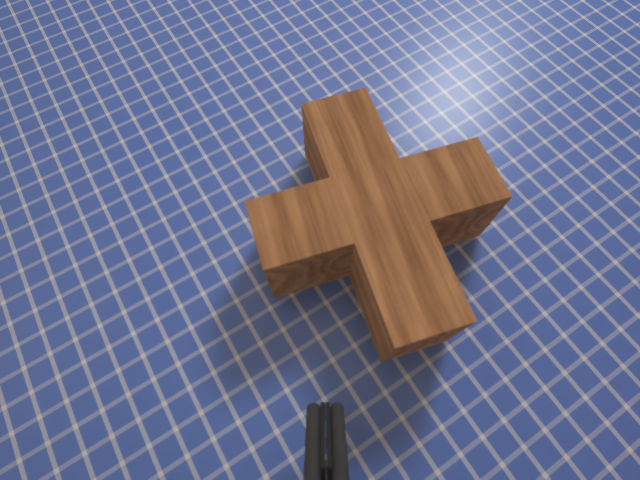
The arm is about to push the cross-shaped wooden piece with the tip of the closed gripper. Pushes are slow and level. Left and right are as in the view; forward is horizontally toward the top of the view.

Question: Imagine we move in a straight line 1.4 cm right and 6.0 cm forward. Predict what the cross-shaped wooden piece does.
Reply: It slides along with almost no turn.
